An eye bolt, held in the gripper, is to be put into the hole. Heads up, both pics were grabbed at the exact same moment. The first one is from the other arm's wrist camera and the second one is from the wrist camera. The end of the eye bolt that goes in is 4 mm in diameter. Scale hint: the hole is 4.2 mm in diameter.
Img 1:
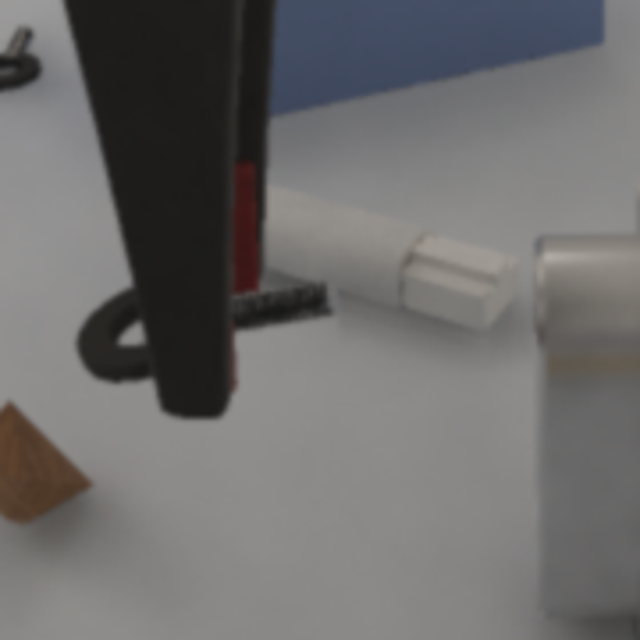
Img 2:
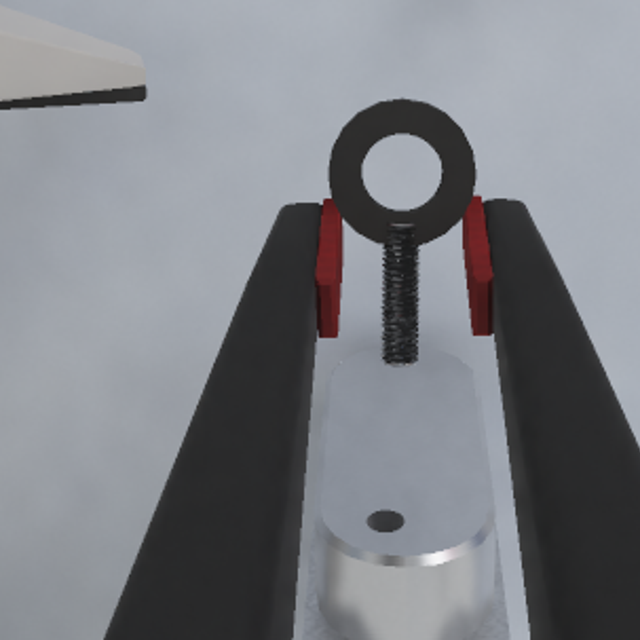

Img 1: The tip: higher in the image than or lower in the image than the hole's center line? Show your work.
Tip at (334, 297), hole at (536, 321)
Gap along the axis ≈ 20.9 mm
Pushed straight in, it lands at (535, 293)
Its miss has a component of 27.4 px up in the image
Scale that way ≈ 9.66 px/mm
Offset = 27.4 / 9.66 = 2.8 mm
So: higher

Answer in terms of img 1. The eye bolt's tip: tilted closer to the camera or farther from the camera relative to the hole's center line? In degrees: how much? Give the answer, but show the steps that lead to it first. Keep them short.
If it were straight, the eye bolt would be seen about 98° from end-on
It's seen about 106° from end-on
Its rear end leans 106 - 98 = 8° farther from the camera, so its tip points closer to the camera
So: 8 deg closer

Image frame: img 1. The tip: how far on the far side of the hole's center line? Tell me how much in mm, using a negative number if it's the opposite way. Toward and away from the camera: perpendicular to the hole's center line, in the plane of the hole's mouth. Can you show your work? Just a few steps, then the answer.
Img 1: tip at (334, 297), hole at (536, 321)
Img 2: tip at (399, 361), hole at (385, 521)
Let g be the gap along the axis, d the offset away from img 1's camera, and s the offset downward in img 1
s ≈ -2.8 mm
In img 1 it looks 20.9 mm out along the axis: 1.0 g + 0.02 d = 20.9
In img 2 it looks 1.7 mm across the axis (right is positive): 0.8 d - 0.6 s = 1.7
Solving: g = 20.9 mm, d = 0.0 mm
So: 0.0
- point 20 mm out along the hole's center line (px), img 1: (342, 324)
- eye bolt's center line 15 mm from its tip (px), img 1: (196, 320)
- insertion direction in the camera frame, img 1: [1.00, -0.01, 0.03]
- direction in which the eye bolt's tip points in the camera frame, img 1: [0.98, -0.17, -0.09]
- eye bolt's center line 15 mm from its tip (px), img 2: (401, 220)
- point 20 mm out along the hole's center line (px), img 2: (383, 359)
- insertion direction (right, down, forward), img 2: [0.02, 0.95, 0.31]
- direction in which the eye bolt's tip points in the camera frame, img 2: [-0.01, 0.99, 0.12]
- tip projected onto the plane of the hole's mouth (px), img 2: (401, 533)
